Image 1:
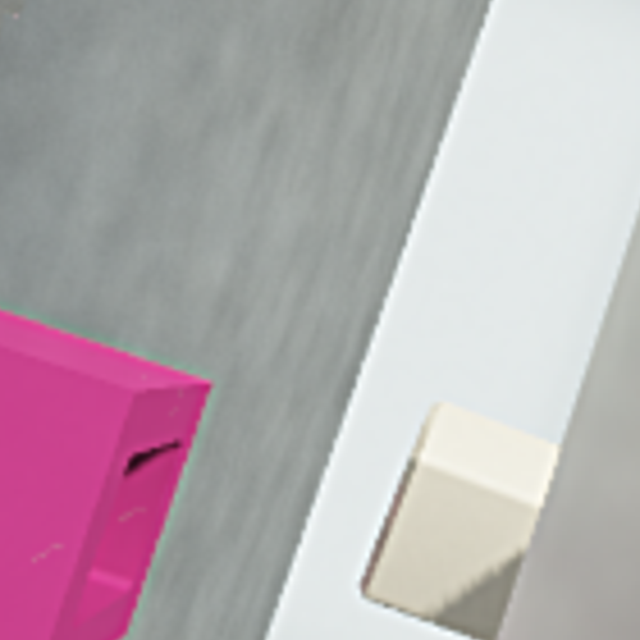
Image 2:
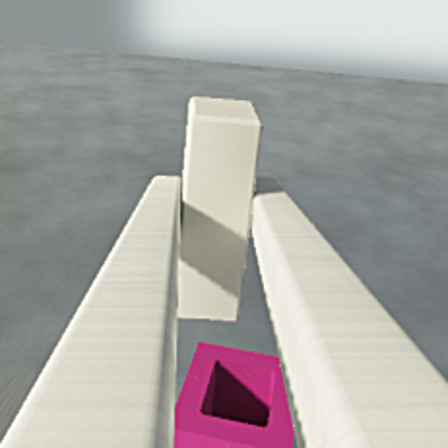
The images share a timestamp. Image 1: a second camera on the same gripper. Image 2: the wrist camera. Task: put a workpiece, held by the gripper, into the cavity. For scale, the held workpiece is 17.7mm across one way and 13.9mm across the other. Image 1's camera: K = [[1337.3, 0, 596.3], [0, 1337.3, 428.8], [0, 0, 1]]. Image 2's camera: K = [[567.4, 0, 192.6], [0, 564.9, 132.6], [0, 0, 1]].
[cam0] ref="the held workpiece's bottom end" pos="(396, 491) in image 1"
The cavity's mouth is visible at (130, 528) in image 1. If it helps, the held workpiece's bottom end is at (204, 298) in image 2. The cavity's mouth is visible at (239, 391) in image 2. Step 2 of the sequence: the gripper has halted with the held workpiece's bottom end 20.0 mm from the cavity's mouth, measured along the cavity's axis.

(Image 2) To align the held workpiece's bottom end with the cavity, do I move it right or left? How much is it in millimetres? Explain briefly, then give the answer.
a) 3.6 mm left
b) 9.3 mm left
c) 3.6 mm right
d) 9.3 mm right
Tip at (204, 298), cavity at (239, 391)
Gap along the axis ≈ 20.0 mm
Pushed straight in, it lands at (200, 373)
Its miss has a component of 40.5 px left
Scale that way ≈ 4.36 px/mm
Offset = 40.5 / 4.36 = 9.3 mm
=> d

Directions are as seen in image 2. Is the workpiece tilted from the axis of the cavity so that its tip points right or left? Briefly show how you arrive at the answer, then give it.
Tip at (204, 298)
30 mm back along its center line: (217, 174)
If it were straight, that would be at (211, 174)
The difference has a component of 5.9 px right
At about 4.75 px/mm, that's 5.9 / 4.75 = 1.2 mm
Its tail end leans asin(1.2 / 30) = 2° that way, so its tip points left
=> Left

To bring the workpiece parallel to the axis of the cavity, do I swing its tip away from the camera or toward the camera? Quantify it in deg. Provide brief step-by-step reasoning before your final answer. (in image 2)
If it were straight, the workpiece would be seen about 58° from end-on
It's seen about 58° from end-on
Its tail end leans 58 - 58 = 0°
=> 0 degrees

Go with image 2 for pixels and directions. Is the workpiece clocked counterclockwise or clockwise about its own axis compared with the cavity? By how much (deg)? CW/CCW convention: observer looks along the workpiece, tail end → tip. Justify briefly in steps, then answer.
Across its tip, its midline runs from (177, 296) to (231, 300)
Matched to the cavity, that would run from (178, 293) to (231, 304)
So it's rolled about 14° counterclockwise
=> Counterclockwise, 14 degrees

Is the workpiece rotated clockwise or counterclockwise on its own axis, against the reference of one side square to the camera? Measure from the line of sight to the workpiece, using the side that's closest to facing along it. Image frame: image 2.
Counterclockwise

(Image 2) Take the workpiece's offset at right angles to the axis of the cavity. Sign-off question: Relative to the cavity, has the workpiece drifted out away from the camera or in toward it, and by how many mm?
Out away from the camera, 4.6 mm

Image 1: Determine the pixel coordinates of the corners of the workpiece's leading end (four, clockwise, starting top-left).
(430, 405), (385, 520), (357, 586), (408, 457)

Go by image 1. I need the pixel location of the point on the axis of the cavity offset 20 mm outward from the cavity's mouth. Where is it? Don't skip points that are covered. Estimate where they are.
(356, 602)

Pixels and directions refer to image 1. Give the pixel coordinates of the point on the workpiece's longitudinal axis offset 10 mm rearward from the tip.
(501, 531)

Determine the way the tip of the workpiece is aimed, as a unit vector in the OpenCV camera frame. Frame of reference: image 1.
[-0.92, -0.36, -0.11]

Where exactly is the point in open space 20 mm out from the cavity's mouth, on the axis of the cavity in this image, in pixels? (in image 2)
(245, 314)

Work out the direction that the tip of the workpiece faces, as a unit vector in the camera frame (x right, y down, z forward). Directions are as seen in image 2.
[-0.09, 0.96, 0.28]

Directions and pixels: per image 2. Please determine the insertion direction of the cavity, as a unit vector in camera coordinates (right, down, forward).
[-0.04, 0.96, 0.28]

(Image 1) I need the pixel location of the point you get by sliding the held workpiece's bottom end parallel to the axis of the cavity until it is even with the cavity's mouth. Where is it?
(176, 416)
